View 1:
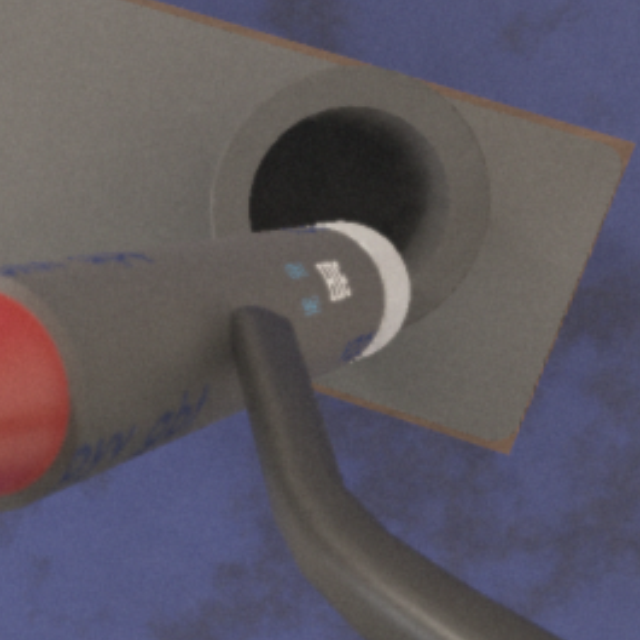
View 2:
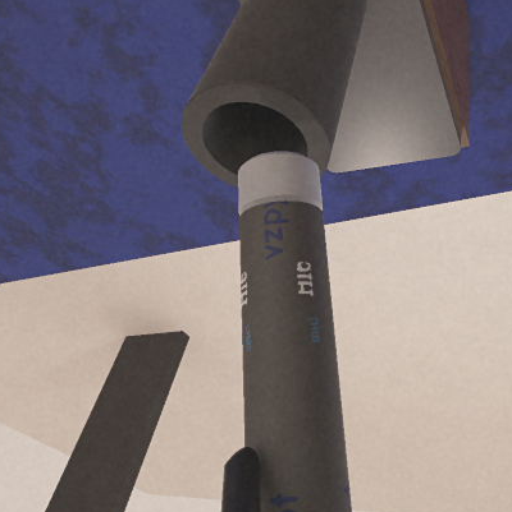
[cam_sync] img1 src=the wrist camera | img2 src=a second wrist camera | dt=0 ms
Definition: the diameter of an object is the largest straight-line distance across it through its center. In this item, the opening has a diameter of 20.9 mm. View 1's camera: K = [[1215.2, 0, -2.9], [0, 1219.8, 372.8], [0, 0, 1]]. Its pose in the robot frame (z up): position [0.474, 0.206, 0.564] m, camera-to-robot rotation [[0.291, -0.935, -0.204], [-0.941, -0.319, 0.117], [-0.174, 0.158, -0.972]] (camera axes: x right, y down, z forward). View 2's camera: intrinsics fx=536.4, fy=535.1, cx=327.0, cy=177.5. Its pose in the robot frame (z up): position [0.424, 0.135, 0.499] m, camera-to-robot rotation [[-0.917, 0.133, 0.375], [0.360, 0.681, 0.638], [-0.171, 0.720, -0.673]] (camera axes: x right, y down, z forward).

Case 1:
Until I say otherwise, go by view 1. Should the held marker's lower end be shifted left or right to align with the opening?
Right
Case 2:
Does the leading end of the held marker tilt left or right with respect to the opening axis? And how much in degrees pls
Right, 23 degrees
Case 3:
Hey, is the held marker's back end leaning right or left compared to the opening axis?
Left
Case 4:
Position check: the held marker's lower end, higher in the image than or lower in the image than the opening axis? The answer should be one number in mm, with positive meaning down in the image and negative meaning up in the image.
8
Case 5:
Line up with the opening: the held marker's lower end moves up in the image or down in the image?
Up
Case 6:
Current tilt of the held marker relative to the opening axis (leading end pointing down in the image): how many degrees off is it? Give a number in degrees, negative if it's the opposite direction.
-1
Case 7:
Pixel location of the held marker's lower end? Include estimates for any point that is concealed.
(342, 290)
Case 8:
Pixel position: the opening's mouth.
(347, 205)
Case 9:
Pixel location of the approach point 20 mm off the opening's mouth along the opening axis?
(370, 210)
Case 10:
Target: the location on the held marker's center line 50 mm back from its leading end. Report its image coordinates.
(109, 356)
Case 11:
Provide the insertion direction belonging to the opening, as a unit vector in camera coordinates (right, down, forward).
[0.17, -0.16, 0.97]
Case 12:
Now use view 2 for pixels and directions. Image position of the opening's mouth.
(254, 144)
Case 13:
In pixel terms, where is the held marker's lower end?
(278, 167)
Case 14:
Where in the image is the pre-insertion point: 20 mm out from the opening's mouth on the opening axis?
(223, 225)
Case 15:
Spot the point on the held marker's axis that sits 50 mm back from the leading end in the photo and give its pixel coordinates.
(298, 500)
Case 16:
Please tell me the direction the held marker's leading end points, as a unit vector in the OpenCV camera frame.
[-0.09, -0.90, 0.43]
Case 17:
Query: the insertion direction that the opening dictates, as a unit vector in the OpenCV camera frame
[0.17, -0.72, 0.67]
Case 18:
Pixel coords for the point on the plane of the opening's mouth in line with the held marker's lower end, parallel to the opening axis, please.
(290, 132)
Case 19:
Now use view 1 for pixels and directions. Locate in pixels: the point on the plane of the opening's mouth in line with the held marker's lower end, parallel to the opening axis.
(333, 283)
